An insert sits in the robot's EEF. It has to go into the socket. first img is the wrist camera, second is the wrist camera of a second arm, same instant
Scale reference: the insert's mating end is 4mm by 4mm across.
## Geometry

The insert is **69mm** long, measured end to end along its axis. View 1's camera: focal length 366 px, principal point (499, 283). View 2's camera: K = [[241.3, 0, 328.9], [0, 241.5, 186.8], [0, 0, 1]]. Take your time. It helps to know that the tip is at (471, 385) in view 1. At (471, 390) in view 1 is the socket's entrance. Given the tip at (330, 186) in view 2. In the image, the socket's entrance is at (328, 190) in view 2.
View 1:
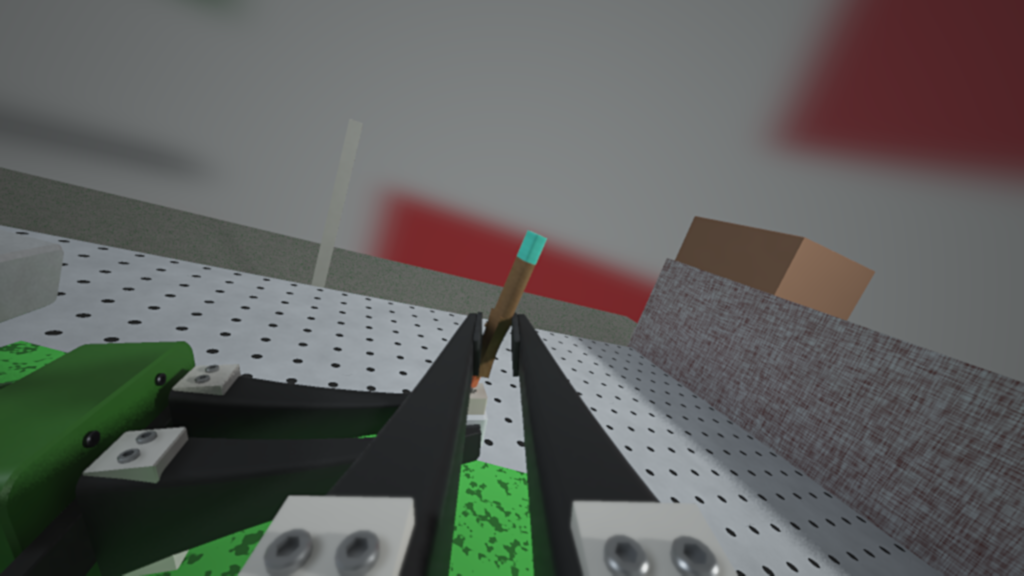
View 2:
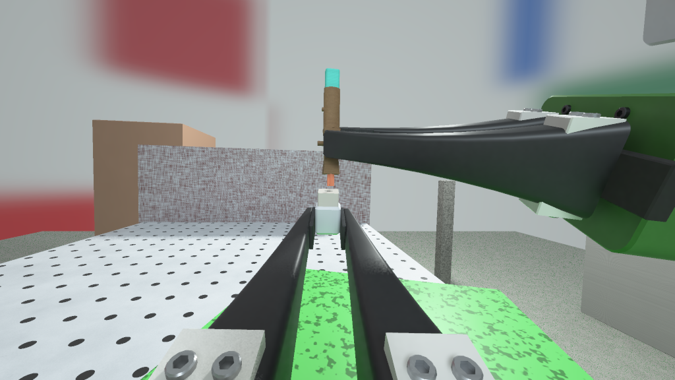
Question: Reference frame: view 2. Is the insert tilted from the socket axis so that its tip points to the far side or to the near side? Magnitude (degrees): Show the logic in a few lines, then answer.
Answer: If it were straight, the insert would be seen about 78° from end-on
It's seen about 92° from end-on
Its rear end leans 92 - 78 = 14° to the far side, so its tip points to the near side
Answer: 14 degrees to the near side
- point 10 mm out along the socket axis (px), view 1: (475, 369)
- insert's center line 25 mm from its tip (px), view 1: (494, 333)
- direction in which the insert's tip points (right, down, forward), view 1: [-0.38, 0.91, 0.18]
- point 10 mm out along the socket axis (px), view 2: (328, 174)
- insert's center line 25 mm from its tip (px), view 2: (331, 144)
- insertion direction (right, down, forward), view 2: [-0.02, 0.98, 0.21]
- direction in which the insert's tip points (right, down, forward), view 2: [-0.02, 1.00, -0.02]
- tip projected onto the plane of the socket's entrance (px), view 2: (330, 191)
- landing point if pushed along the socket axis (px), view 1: (470, 391)

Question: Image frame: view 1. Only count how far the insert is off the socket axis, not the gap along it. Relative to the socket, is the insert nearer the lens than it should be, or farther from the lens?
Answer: Nearer

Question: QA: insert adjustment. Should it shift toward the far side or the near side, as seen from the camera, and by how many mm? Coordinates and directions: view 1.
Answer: Far side, 1.3 mm
